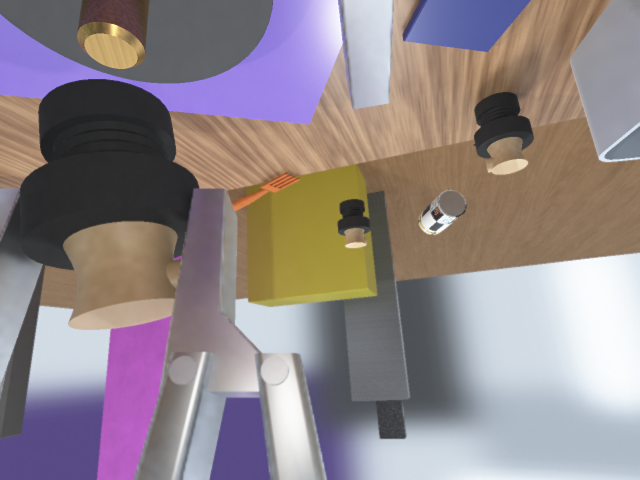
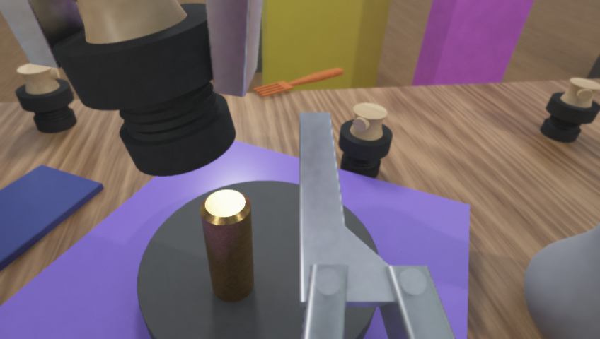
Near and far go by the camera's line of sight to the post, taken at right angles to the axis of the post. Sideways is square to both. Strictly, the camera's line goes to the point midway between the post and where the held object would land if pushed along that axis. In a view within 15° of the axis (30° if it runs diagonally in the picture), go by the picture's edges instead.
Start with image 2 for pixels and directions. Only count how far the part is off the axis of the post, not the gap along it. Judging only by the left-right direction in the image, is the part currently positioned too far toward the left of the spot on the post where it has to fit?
Yes
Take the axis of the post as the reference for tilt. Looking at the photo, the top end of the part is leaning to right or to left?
left
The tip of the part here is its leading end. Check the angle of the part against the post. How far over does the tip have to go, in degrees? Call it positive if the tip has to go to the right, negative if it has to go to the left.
-11.0°
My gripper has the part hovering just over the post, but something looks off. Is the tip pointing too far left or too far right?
Too far right.
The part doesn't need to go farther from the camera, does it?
Yes, it does.
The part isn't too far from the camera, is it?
No, it isn't.
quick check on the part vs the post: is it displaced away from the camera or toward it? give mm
toward the camera, 5.5 mm
